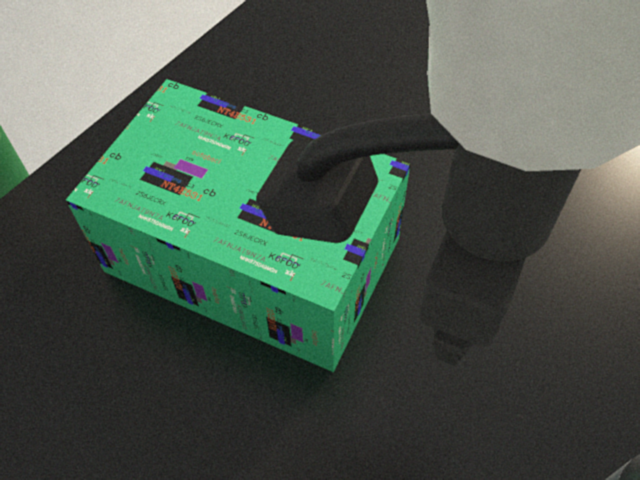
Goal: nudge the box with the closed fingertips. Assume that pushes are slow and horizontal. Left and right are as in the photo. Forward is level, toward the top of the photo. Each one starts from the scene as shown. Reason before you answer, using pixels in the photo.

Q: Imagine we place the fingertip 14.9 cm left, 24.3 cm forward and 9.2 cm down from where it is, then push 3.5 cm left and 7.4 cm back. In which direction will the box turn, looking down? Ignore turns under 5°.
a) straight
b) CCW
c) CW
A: Center of mass: [247, 221]
Path: [237, 143] to [190, 210]
Looking along the push, its line passes 6.1 cm right of the center of mass.
Pushing on the right turns it counterclockwise.
Answer: b

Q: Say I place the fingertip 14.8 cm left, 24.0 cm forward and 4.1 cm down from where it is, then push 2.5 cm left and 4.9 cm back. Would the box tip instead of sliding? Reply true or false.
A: Center of mass: [247, 221]
Path: [231, 104] to [195, 149]
The push is 7.1 cm up, and the edge of the base is 6.6 cm past the center of mass.
Tipping takes table friction over about 0.9, and most tables have less.
Answer: false
